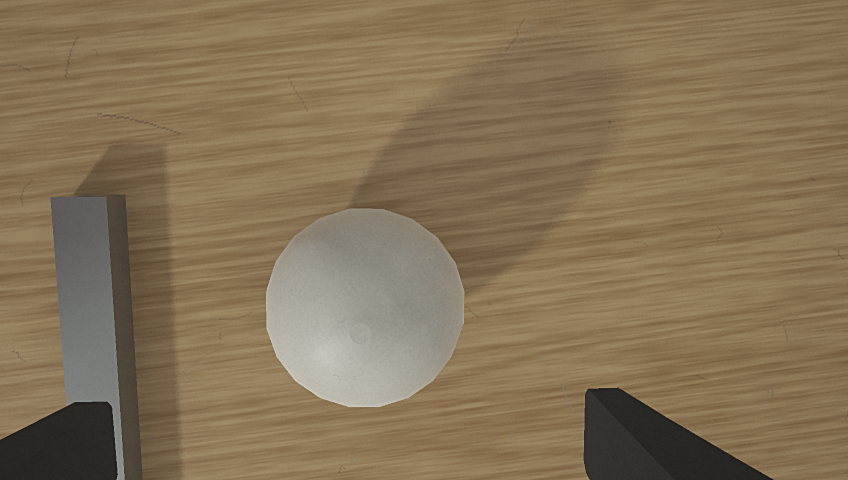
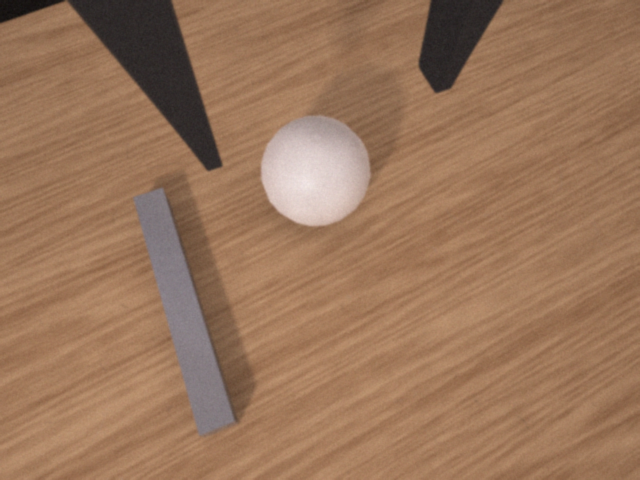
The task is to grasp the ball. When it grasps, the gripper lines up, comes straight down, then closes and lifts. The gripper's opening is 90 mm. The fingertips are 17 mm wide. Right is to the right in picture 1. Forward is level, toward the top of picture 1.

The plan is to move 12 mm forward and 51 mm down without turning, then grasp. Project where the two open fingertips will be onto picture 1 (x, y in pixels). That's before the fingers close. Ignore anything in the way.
(196, 313) and (529, 306)

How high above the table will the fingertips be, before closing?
34 mm

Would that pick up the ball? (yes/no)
yes
